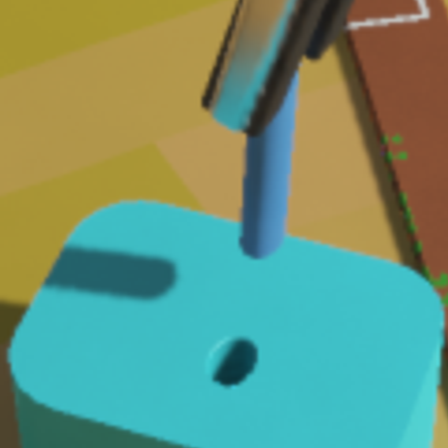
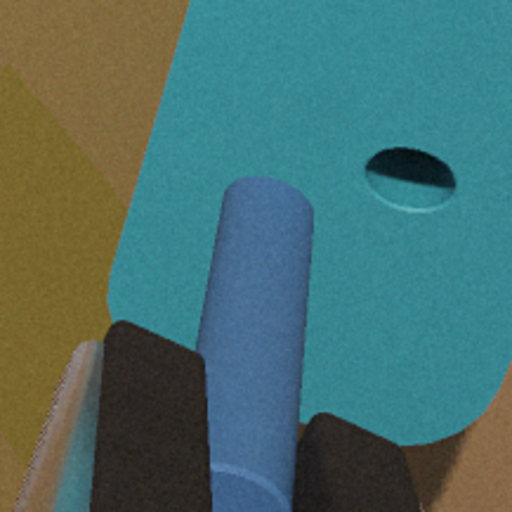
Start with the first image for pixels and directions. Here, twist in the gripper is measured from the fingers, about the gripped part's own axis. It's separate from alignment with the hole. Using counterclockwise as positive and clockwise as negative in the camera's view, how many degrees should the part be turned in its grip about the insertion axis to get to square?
-5.6°
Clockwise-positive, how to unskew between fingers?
+5.6°
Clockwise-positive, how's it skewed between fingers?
-5.6°
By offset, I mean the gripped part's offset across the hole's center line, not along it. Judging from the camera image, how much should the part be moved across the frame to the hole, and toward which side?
3.8 mm toward the left
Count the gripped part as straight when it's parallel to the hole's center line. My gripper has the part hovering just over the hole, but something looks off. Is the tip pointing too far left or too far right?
Too far left.
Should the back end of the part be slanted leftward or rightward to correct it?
It should be slanted leftward.
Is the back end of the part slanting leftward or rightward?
It slants rightward.
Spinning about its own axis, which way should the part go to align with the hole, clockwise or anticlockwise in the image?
It should go anticlockwise.
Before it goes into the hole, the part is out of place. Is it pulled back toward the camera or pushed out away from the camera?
Pushed out
